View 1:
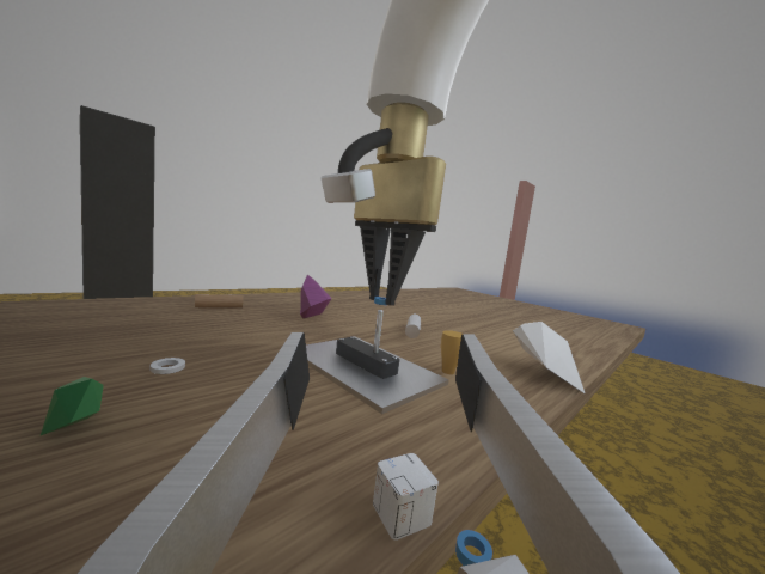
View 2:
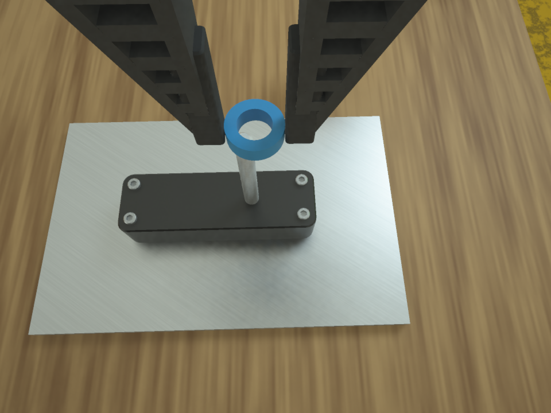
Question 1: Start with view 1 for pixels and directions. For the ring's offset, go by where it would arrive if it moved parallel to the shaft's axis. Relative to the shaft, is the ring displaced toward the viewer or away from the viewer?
Toward the viewer
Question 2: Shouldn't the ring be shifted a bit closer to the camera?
No
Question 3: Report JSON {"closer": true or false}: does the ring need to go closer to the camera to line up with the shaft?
{"closer": false}
